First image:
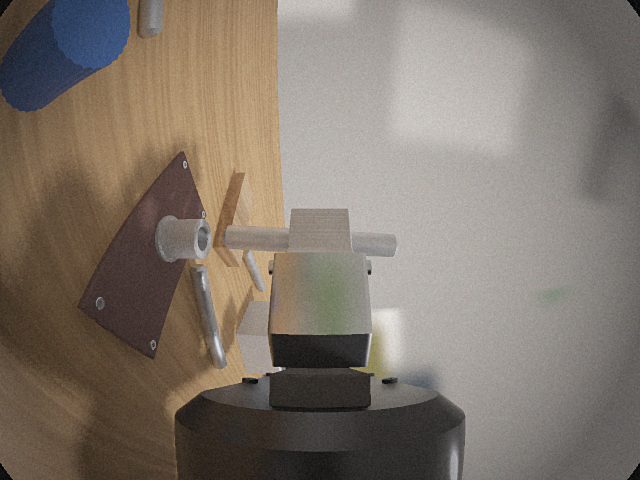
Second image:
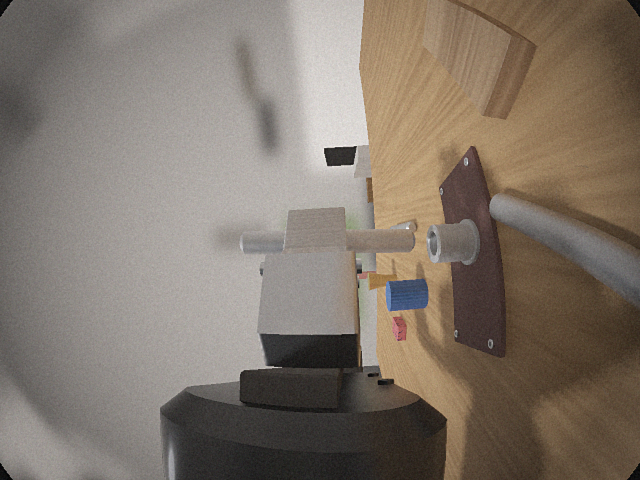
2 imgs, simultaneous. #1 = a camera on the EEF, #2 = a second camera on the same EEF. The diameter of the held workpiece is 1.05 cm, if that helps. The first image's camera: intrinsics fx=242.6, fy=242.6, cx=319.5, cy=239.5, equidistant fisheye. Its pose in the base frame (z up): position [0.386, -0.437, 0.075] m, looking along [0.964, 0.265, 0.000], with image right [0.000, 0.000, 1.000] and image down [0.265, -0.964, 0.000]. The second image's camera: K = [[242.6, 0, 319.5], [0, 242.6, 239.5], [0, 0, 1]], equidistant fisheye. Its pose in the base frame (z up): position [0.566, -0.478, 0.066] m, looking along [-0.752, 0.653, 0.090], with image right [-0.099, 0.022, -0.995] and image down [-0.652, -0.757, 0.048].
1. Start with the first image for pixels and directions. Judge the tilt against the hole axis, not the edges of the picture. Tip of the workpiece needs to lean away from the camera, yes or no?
Yes

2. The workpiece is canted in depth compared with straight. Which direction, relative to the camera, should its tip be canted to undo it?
Away from the camera

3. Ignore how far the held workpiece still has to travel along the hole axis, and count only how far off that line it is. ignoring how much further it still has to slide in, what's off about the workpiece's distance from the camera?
it's too far

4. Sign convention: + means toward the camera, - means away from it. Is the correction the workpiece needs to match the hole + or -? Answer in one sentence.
The correction is +.

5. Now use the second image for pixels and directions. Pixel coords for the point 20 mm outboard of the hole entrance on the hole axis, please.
(391, 246)

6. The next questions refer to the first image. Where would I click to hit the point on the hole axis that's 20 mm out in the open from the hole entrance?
(245, 238)

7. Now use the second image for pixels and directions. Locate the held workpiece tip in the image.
(412, 240)

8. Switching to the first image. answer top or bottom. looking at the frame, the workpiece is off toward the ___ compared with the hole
top

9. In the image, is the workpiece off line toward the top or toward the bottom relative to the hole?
Toward the top

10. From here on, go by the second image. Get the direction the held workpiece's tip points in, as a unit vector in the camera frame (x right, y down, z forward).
[1.00, -0.01, 0.00]

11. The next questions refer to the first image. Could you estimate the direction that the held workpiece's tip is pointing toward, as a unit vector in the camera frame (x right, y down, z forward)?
[-1.00, -0.05, -0.08]

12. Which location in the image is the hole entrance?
(203, 238)

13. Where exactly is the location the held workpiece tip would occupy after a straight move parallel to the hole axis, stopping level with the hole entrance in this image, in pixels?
(205, 236)

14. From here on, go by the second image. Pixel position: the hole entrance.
(432, 243)

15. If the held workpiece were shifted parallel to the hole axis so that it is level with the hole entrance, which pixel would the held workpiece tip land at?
(432, 239)

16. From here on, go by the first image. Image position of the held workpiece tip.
(224, 236)

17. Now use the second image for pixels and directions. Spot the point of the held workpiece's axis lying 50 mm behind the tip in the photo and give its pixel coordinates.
(301, 242)

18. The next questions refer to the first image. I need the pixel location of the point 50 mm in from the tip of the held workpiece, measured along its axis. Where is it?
(338, 242)

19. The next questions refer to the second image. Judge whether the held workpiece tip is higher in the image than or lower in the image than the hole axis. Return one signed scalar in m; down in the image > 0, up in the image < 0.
-0.0020
